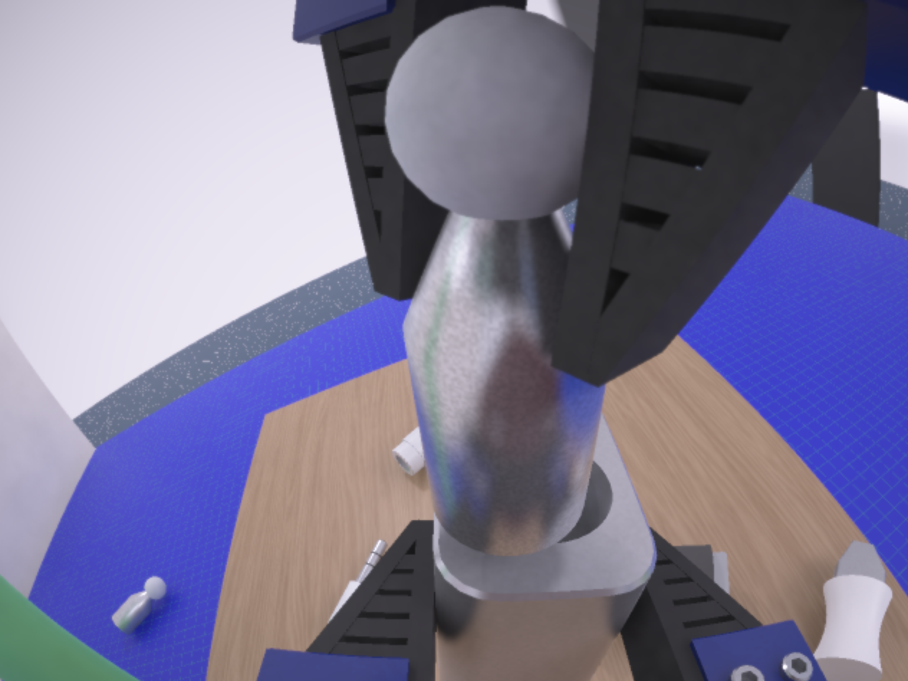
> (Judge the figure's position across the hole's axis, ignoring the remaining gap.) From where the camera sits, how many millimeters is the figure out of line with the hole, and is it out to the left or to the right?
4 mm, to the left
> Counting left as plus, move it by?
-4 mm
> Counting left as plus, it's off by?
4 mm
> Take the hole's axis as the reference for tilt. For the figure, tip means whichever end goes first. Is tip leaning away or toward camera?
away
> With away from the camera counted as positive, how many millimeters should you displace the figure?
8 mm
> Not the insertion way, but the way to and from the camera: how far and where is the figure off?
8 mm too close to the camera
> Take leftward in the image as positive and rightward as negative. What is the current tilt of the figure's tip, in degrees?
-3.4°
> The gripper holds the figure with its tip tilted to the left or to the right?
The tip is tilted to the right.
